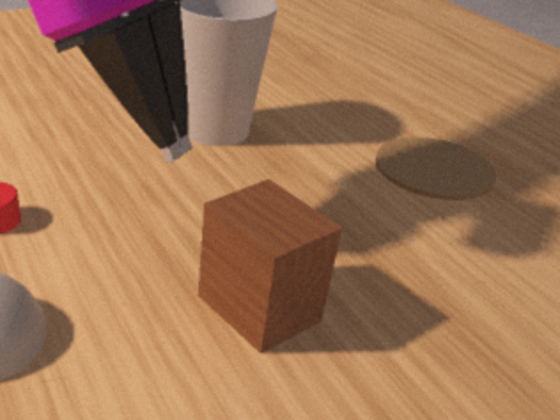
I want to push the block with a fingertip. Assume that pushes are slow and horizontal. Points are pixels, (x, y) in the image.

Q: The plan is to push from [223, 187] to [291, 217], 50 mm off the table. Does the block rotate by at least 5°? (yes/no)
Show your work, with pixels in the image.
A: In the image, it goes mostly right.
The center of mass is at [264, 264]. Projected to the push's height, it's at [268, 237].
The push's line passes above the center of mass.
Pushing right, above the center of mass, turns it clockwise.
Answer: yes
